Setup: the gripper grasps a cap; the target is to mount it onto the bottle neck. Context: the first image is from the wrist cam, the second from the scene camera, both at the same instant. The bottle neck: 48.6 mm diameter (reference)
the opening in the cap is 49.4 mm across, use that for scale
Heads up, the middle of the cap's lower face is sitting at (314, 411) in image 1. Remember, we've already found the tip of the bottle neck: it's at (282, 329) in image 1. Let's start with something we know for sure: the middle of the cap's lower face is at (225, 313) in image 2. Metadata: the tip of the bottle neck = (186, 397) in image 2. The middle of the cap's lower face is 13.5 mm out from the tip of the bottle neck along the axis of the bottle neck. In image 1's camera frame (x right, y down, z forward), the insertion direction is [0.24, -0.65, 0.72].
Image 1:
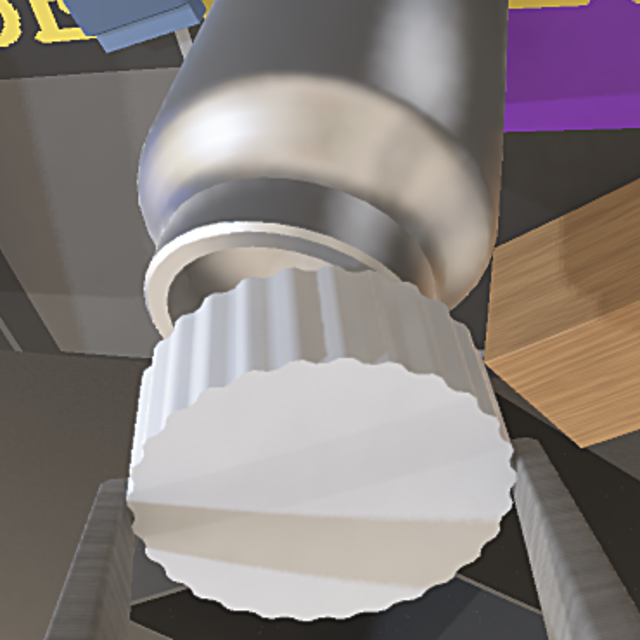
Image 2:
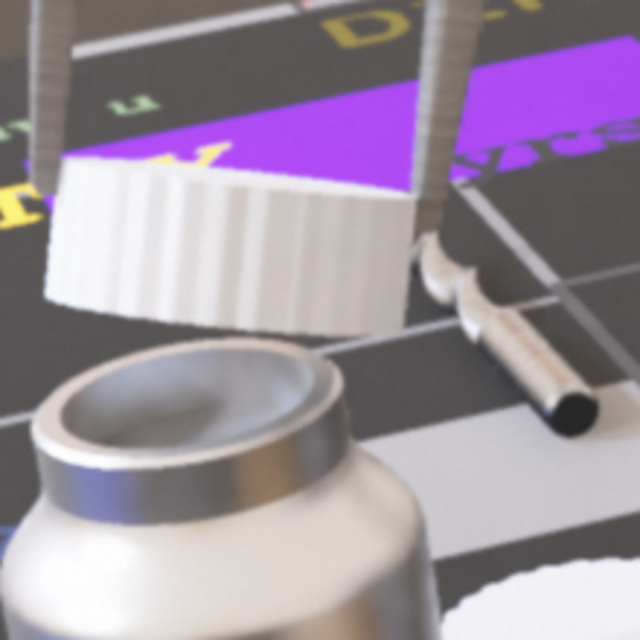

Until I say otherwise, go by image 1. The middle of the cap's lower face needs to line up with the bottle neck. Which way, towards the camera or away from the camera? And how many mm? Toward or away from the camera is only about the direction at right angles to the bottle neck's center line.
Towards, 1 mm

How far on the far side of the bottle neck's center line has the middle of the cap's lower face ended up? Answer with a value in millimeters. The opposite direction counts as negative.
1

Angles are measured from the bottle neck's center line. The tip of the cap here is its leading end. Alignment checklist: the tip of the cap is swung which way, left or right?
left

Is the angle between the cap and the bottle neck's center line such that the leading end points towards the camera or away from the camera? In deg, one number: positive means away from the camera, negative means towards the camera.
18.6

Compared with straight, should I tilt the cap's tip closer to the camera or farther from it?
Closer to the camera.

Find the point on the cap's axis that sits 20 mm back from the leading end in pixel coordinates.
(323, 503)

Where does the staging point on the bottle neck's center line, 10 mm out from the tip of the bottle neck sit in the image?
(268, 378)

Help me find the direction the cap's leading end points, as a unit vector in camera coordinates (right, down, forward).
[-0.01, -0.43, 0.90]

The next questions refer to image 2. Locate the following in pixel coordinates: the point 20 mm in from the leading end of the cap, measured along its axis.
(238, 184)

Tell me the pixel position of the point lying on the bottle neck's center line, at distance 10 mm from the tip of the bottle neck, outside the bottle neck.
(176, 337)

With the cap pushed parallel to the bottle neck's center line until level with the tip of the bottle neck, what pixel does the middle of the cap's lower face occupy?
(238, 393)

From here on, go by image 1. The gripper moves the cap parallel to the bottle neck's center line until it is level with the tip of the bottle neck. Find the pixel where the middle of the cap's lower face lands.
(330, 343)

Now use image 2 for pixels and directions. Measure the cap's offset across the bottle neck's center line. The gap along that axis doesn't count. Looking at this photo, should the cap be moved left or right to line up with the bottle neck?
It should be moved left.

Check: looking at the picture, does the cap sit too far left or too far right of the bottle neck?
Too far right

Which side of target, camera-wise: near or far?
Near.

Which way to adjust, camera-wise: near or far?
Far.
